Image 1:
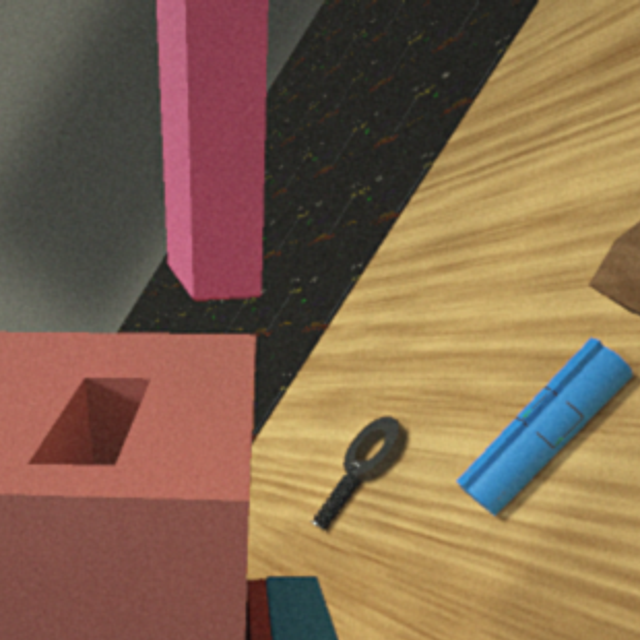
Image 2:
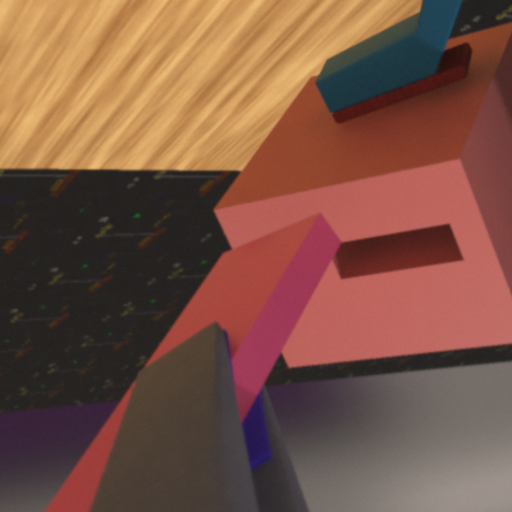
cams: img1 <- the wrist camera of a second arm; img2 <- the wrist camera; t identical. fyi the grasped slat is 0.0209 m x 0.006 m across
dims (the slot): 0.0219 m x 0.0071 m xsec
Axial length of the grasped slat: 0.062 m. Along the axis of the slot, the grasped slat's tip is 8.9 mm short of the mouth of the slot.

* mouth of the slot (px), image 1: (97, 415)
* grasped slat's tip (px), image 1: (209, 280)
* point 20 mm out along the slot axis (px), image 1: (71, 155)
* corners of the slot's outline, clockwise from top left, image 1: (84, 377), (151, 378), (115, 466), (27, 463)
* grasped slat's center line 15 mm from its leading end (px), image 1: (206, 91)
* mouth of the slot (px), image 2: (393, 252)
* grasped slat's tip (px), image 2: (280, 247)
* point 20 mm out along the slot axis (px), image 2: (360, 324)
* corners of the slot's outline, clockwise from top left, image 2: (325, 245), (449, 223), (464, 260), (341, 279)
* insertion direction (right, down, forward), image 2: [0.39, -0.49, 0.78]
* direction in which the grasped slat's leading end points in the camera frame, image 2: [0.41, -0.51, 0.76]
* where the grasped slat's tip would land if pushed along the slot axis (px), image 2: (298, 218)
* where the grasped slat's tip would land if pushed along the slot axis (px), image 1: (209, 371)

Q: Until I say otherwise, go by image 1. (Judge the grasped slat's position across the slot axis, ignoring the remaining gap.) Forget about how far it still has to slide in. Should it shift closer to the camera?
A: Yes

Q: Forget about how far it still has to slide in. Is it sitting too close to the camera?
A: No

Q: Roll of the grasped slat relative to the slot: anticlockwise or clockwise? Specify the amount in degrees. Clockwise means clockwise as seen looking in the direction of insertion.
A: anticlockwise, 12°

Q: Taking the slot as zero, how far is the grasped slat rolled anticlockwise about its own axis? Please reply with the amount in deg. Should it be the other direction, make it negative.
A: +12

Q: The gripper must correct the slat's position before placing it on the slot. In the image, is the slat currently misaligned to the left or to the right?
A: To the right

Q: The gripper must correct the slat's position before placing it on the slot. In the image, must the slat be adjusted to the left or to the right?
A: To the left
